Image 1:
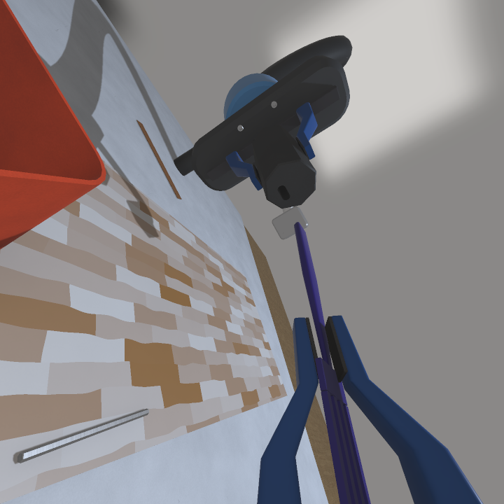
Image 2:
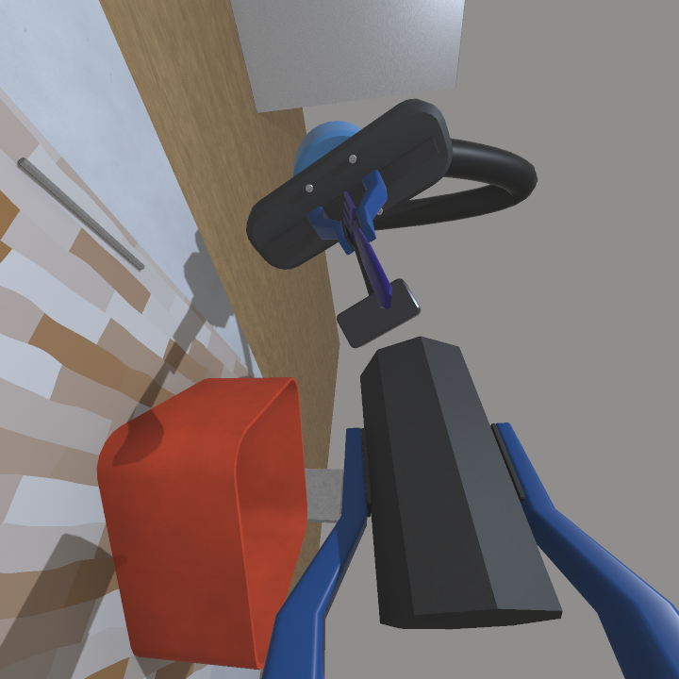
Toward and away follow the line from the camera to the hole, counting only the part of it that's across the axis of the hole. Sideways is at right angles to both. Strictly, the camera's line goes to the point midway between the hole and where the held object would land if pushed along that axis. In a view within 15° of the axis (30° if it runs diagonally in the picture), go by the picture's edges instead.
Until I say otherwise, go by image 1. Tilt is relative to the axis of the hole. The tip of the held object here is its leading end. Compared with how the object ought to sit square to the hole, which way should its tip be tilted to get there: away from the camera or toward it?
Toward it
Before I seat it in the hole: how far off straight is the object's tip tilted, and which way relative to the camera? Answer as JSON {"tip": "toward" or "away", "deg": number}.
{"tip": "away", "deg": 5}
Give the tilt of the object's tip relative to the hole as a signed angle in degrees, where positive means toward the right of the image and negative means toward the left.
+7°
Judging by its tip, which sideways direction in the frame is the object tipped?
Right
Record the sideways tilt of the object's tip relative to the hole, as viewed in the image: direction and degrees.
Right, 7°
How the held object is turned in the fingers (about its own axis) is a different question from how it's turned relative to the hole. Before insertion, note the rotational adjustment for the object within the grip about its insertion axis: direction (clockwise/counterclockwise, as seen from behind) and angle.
Clockwise, 32°
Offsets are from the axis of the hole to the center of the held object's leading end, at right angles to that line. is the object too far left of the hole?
no
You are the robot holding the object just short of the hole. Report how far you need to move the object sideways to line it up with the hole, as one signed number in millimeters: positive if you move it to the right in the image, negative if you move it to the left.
-0.9 mm
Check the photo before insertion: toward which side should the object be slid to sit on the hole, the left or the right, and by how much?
The left, 0.9 mm
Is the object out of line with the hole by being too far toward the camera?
No
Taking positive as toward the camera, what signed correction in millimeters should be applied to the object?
+9.7 mm
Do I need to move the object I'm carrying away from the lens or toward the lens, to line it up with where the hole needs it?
I need to move it toward the lens.
